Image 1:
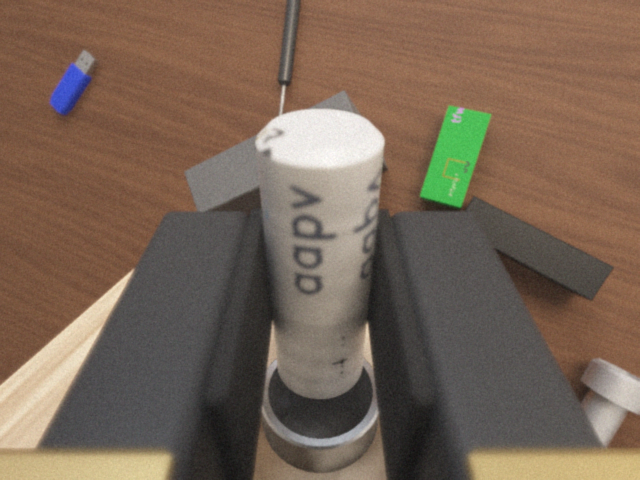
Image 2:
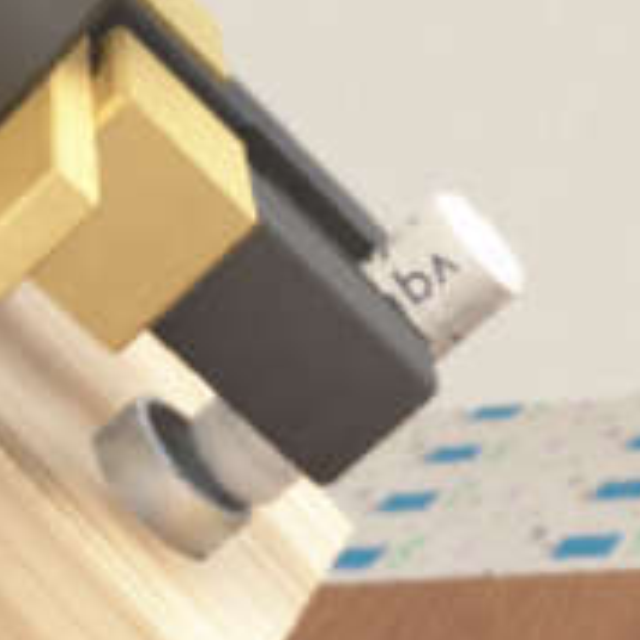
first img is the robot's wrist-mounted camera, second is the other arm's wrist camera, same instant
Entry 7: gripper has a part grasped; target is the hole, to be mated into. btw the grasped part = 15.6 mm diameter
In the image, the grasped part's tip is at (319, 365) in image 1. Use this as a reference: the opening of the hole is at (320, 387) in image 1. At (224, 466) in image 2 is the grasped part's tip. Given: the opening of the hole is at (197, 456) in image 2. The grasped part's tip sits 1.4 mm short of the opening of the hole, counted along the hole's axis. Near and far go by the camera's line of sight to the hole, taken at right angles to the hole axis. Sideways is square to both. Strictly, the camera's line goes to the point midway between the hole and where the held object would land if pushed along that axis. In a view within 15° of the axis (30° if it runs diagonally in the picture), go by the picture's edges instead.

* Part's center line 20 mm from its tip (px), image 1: (319, 285)
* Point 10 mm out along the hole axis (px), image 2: (252, 407)
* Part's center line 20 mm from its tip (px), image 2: (337, 368)
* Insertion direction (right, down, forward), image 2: [-0.74, 0.59, 0.33]
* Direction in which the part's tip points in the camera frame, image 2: [-0.74, 0.59, 0.32]
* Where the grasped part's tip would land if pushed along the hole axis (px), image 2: (216, 473)
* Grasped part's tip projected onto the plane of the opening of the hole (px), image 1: (319, 370)
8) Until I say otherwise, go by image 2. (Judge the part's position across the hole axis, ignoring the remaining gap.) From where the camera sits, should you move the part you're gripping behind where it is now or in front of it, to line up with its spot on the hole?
In front
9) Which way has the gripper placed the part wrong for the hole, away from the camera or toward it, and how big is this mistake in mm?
Away from the camera, 1.5 mm.
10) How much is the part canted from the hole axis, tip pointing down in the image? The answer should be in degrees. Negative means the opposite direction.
0
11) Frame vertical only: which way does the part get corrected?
Toward the top
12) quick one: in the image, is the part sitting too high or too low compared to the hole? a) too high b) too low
b
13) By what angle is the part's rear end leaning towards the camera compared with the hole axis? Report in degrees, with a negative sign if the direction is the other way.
0
